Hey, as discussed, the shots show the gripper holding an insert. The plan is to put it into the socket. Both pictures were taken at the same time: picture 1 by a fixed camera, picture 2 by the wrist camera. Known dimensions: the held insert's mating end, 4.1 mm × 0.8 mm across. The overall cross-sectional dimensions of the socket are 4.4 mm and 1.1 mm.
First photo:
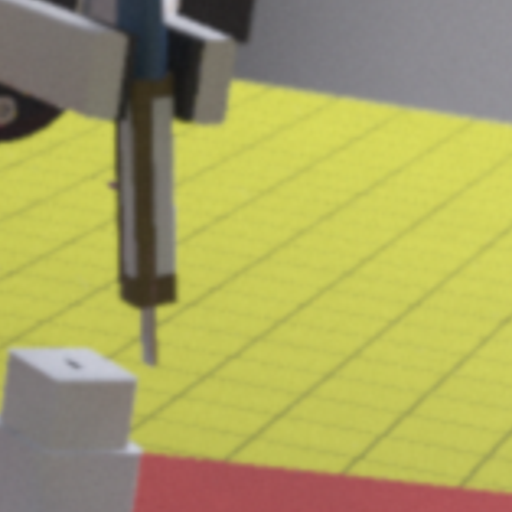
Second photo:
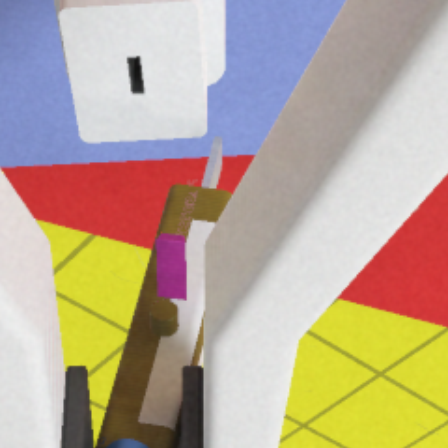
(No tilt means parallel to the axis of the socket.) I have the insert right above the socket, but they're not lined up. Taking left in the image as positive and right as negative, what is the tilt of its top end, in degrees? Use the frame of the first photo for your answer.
10°
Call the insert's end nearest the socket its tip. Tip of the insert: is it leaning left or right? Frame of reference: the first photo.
Right.
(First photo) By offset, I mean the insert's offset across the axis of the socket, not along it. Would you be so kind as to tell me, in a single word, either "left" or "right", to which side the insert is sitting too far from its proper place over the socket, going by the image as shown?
right
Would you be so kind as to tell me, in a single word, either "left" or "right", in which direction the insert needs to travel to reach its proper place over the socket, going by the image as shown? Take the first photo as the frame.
left
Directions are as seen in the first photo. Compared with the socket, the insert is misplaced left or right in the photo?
Right
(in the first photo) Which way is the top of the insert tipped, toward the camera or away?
toward
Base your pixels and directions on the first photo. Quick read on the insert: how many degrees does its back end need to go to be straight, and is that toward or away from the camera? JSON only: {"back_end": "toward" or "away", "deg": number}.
{"back_end": "away", "deg": 4}
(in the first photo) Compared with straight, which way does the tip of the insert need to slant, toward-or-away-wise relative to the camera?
Toward the camera
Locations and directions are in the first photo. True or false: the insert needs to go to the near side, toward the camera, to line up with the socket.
False
